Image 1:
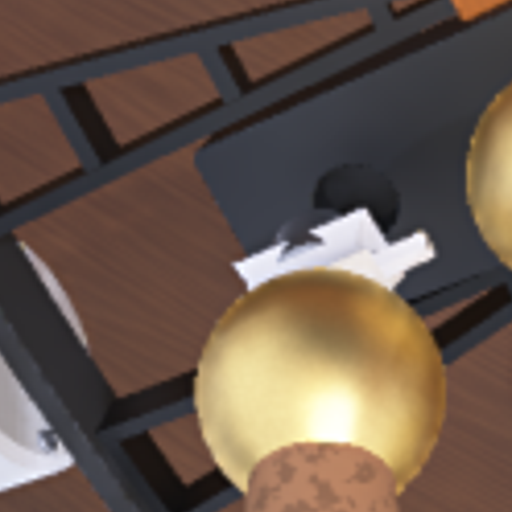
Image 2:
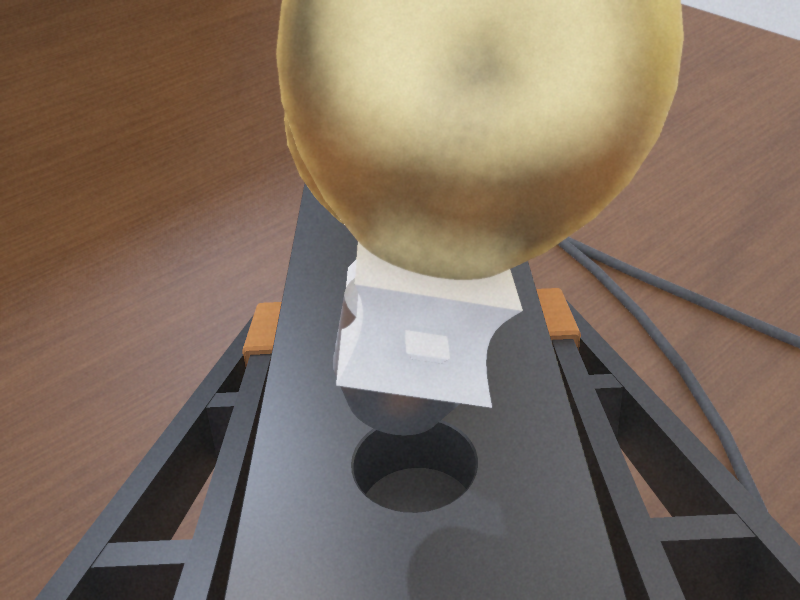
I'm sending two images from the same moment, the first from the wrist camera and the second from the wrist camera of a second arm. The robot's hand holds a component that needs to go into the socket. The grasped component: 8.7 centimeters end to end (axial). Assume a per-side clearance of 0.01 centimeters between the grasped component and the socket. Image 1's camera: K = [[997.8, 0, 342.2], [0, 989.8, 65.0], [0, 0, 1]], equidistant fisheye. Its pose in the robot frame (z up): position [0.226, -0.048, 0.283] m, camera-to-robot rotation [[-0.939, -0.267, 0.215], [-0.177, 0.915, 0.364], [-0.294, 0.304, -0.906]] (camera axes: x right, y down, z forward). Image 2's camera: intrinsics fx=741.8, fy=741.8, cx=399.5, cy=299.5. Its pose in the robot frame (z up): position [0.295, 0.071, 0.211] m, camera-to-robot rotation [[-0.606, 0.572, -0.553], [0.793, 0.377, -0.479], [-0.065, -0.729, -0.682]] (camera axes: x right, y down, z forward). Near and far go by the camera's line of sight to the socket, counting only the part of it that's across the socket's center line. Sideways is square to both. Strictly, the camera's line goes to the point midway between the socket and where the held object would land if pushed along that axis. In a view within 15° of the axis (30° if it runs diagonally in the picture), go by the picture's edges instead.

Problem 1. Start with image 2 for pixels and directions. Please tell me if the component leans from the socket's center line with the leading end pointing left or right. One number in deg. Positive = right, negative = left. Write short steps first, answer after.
Leading end at (394, 403)
30 mm back along its center line: (455, 140)
If it were straight, that would be at (375, 147)
The difference has a component of 81.4 px right
At about 11.45 px/mm, that's 81.4 / 11.45 = 7.1 mm
Its back end leans asin(7.1 / 30) = 14° that way, so its leading end points left
Answer: -14

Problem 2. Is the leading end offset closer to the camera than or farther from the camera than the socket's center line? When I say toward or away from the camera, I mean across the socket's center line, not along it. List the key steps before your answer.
Image 2: leading end at (394, 403), socket at (414, 461)
Image 1: leading end at (320, 234), socket at (355, 205)
Let g be the gap along the axis, d the offset away from image 2's camera, and s the offset to the right in image 2
s ≈ -1.9 mm
In image 2 it looks 6.2 mm out along the axis: 0.67 g + 0.74 d + 0.01 s = 6.2
In image 1 it looks 6.6 mm out along the axis: 0.43 g - 0.68 d + 0.6 s = 6.6
Solving: g = 12.9 mm, d = -3.2 mm
Answer: Closer

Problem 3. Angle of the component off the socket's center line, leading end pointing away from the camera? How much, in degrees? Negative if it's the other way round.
-5
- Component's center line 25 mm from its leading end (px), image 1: (320, 334)
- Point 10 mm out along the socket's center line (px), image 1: (345, 229)
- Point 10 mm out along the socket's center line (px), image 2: (411, 401)
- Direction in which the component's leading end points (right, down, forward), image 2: [-0.19, 0.85, 0.49]
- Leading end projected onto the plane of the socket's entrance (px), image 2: (399, 482)
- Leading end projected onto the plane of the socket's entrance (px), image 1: (334, 202)
